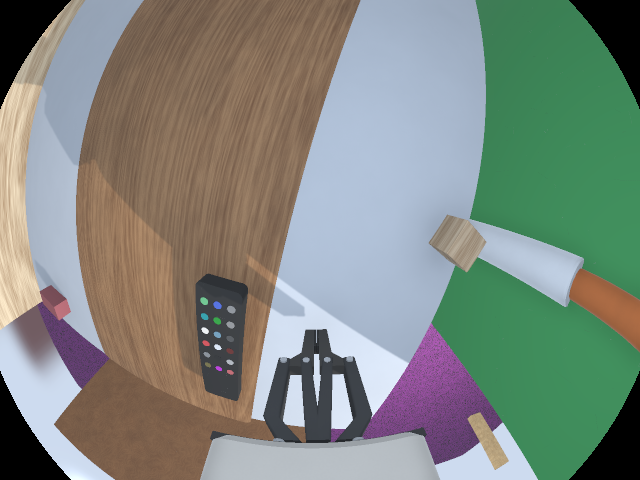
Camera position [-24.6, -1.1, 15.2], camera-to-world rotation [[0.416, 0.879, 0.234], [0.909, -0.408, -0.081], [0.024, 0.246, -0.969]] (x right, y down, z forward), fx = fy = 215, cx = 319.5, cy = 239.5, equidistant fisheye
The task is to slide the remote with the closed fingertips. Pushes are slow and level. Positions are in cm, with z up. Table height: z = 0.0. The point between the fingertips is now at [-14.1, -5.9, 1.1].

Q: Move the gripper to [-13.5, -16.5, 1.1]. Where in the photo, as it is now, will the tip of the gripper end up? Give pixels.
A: [223, 365]

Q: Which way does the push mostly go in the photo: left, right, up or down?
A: left

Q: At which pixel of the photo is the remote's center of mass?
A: [220, 350]

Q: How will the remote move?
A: It slides, and turns clockwise by about 15° (seen from above).

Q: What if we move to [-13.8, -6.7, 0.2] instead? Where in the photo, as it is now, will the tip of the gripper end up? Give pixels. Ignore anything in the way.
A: [309, 333]

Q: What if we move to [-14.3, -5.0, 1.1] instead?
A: [325, 328]
